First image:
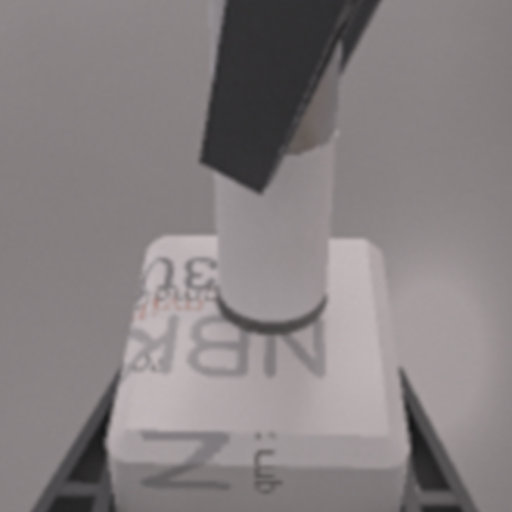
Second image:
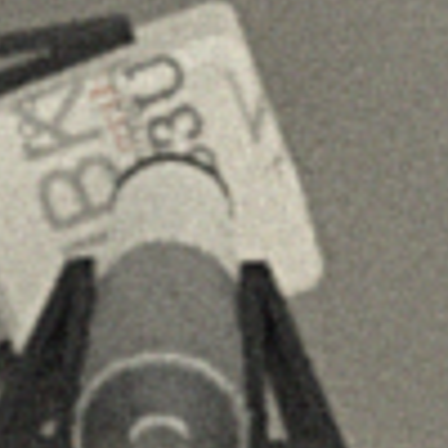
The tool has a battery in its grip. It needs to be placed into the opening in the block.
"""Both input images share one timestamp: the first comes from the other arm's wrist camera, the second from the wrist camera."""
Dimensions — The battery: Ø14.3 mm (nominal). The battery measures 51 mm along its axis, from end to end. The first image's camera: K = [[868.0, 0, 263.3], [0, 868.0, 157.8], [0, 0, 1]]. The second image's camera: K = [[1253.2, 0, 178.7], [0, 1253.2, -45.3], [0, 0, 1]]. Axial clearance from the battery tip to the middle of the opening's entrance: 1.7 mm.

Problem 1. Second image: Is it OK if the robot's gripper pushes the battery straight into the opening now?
Yes. It's lined up and straight, so guide it straight in.
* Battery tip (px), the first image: [272, 285]
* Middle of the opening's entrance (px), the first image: [271, 295]
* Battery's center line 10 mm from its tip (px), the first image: [273, 225]
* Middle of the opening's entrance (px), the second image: [170, 212]
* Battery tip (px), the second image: [171, 218]
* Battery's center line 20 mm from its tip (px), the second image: [167, 286]
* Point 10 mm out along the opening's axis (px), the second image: [169, 243]
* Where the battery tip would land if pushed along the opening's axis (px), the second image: [171, 213]
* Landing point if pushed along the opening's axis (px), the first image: [272, 295]
